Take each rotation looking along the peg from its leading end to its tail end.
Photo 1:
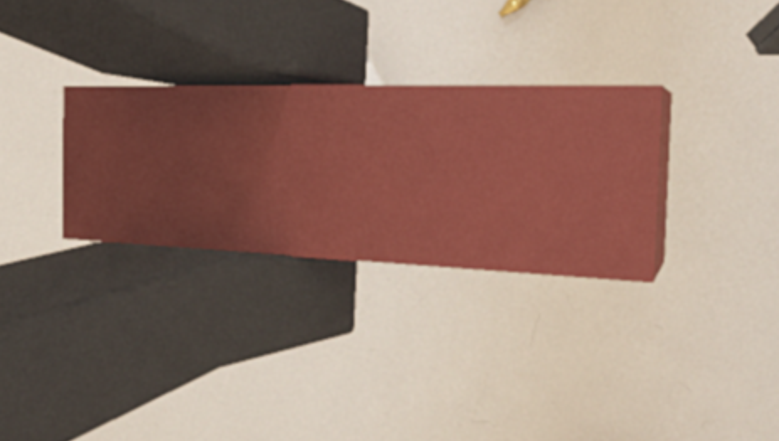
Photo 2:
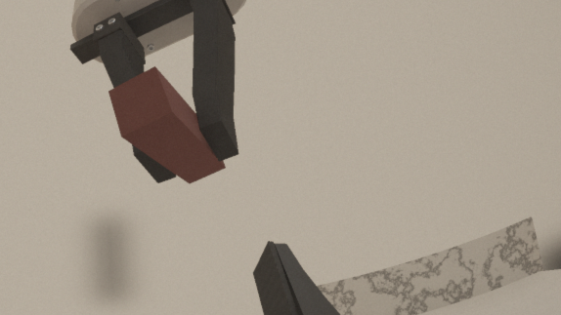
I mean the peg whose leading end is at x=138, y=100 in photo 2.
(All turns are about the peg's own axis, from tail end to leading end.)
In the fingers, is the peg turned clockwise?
No
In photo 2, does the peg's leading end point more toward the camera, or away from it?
Toward
